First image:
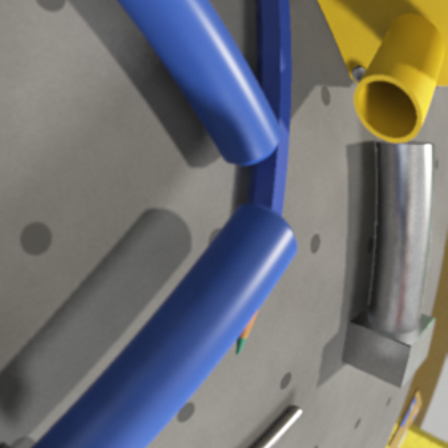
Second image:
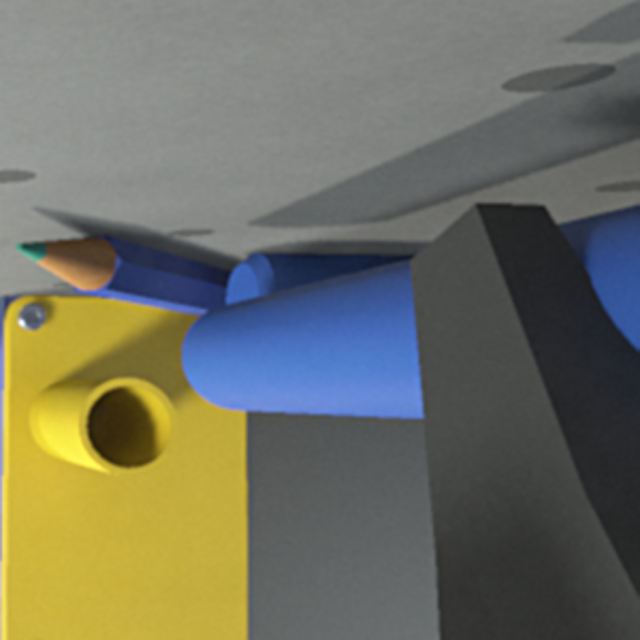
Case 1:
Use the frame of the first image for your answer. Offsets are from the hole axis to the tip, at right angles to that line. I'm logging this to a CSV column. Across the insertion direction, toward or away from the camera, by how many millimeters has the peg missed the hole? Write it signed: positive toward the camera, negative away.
-7.9

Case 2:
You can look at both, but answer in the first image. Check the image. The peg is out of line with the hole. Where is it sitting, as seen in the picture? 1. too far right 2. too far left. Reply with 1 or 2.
2

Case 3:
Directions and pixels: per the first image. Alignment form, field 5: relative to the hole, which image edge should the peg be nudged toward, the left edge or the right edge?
Right edge

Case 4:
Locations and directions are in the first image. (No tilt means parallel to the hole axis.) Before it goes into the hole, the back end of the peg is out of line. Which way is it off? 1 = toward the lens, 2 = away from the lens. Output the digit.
2

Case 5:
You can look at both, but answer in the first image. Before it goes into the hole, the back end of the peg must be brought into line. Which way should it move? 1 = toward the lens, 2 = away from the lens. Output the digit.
1

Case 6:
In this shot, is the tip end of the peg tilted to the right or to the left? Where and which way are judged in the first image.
It's tilted to the left.

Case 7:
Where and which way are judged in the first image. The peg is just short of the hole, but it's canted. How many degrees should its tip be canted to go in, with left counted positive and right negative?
-2°

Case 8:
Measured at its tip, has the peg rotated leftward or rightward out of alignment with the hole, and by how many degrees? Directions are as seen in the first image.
Leftward, 2°
